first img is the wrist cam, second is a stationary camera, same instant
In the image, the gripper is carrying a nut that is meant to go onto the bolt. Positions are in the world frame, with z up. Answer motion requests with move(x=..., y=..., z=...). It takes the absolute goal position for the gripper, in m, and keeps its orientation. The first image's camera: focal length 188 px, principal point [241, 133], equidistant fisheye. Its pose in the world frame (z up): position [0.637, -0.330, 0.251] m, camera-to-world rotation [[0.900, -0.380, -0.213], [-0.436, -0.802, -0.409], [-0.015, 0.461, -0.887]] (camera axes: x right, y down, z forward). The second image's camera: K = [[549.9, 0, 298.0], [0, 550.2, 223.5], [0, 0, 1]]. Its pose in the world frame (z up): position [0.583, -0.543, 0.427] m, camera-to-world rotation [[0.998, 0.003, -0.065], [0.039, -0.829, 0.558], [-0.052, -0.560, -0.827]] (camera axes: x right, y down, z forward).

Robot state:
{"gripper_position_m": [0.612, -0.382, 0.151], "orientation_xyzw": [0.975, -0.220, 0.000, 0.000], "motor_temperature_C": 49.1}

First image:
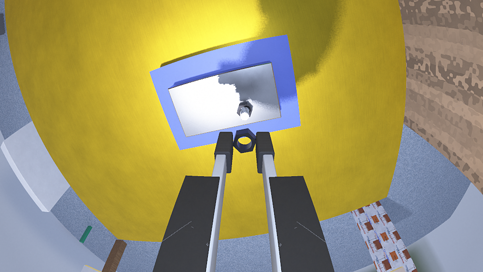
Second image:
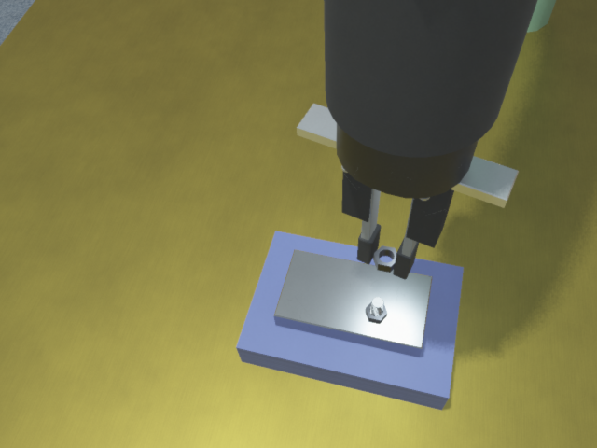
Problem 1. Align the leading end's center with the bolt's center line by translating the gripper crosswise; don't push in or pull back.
move(x=0.610, y=-0.386, z=0.151)
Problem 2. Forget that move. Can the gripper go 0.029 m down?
move(x=0.612, y=-0.382, z=0.122)
